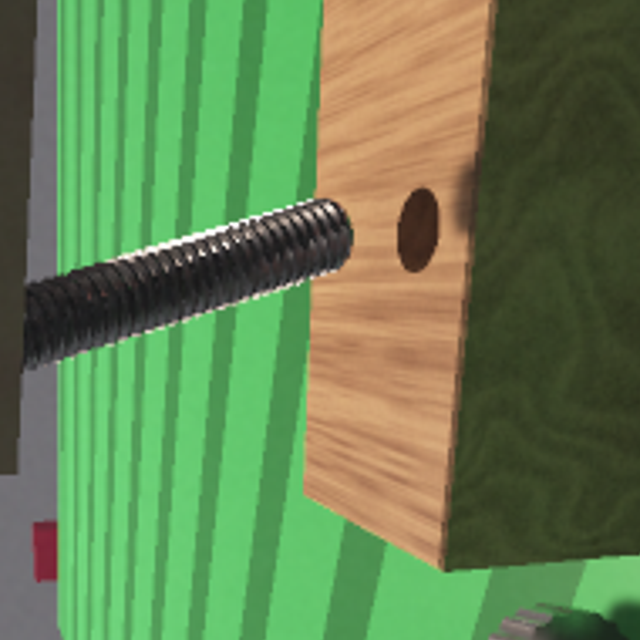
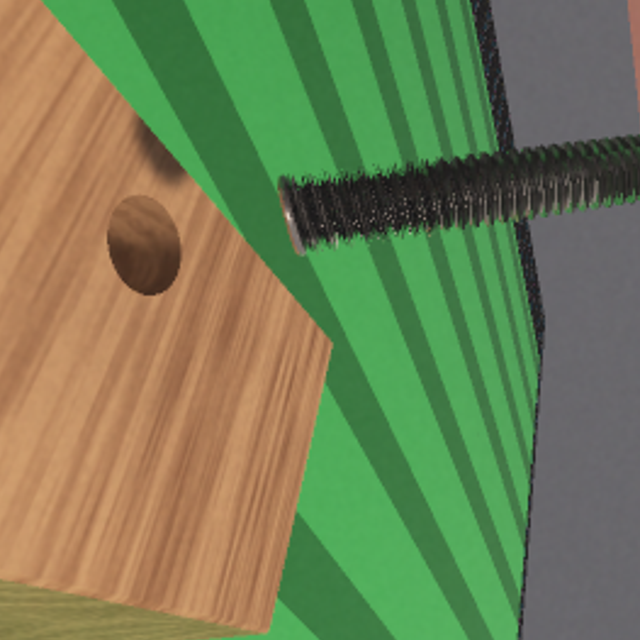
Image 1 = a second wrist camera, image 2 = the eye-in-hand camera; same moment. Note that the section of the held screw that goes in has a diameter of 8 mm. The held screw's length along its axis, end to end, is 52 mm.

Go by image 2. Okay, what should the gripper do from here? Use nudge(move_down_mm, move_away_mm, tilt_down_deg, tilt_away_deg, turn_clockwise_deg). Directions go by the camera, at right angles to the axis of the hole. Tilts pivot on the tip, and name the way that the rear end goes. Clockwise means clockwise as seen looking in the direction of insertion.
nudge(2.1, -1.6, 7, -20, 0)
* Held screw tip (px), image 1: (328, 234)
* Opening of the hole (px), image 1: (417, 231)
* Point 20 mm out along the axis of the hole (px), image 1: (242, 241)
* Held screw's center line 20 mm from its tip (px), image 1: (174, 282)
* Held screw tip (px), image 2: (288, 216)
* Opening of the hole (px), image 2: (147, 245)
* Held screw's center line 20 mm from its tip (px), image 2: (502, 187)
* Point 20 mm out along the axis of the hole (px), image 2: (378, 236)
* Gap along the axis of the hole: 11 mm
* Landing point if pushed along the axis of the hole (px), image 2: (156, 221)
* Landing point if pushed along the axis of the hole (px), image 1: (430, 228)
